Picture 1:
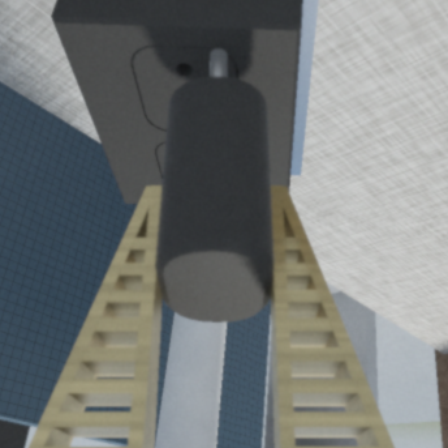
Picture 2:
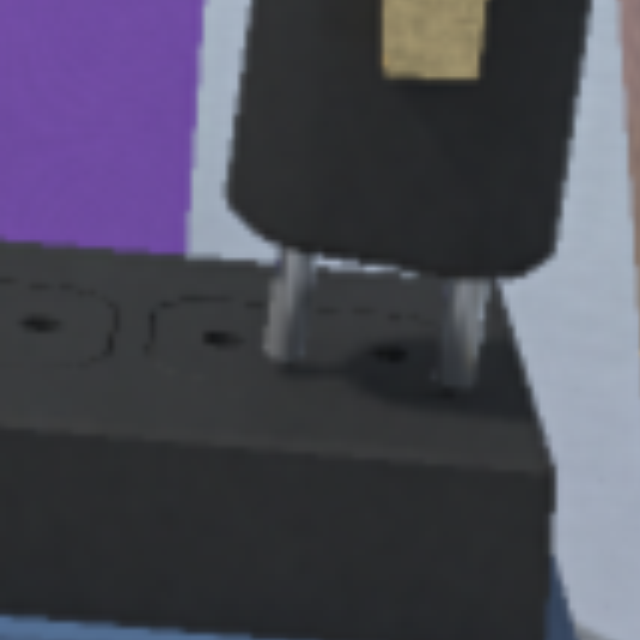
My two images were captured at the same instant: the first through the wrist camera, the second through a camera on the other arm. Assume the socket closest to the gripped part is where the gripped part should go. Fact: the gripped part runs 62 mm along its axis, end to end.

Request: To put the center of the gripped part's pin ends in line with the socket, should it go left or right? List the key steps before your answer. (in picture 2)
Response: Tip at (368, 370), socket at (306, 346)
Gap along the axis ≈ 0.9 mm
Pushed straight in, it lands at (367, 379)
Its miss has a component of 63.7 px right
Scale that way ≈ 8.92 px/mm
Offset = 63.7 / 8.92 = 7.1 mm
Final answer: left

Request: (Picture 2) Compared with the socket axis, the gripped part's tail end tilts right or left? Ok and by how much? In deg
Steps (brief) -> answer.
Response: Tip at (368, 370)
30 mm back along its center line: (405, 106)
If it were straight, that would be at (387, 97)
The difference has a component of 18.0 px right
At about 9.09 px/mm, that's 18.0 / 9.09 = 2.0 mm
Its tail end leans asin(2.0 / 30) = 4° that way, so its tip points left
Final answer: right, 4°

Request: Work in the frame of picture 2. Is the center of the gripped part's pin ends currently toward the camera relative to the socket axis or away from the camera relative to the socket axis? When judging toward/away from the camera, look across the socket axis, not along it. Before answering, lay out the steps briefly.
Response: Picture 2: tip at (368, 370), socket at (306, 346)
Picture 1: tip at (219, 81), socket at (188, 94)
Let g be the gap along the axis, d the offset away from picture 2's camera, and s the offset to the right in picture 2
s ≈ 7.1 mm
In picture 2 it looks -1.9 mm out along the axis: 0.95 g + 0.31 d = -1.9
In picture 1 it looks 7.7 mm across the axis (right is positive): -0.99 d - 0.17 s = 7.7
Solving: g = 0.9 mm, d = -9.0 mm
Final answer: toward

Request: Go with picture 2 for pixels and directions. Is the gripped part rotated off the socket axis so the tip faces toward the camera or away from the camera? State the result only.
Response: away
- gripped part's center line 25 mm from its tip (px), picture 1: (218, 153)
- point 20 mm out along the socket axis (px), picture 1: (178, 151)
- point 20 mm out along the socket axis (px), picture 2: (318, 169)
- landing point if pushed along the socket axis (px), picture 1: (219, 78)

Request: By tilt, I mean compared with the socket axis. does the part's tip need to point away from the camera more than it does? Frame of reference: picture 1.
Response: no
